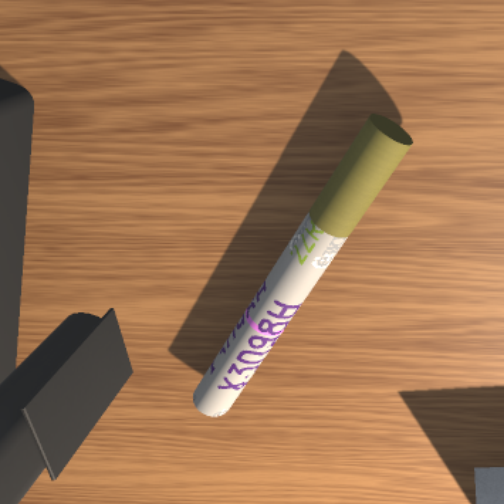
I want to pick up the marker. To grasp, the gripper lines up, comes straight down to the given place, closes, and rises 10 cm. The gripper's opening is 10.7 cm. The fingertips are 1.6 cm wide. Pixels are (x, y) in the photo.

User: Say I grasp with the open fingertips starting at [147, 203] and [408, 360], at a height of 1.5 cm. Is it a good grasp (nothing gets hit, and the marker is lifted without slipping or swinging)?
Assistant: No
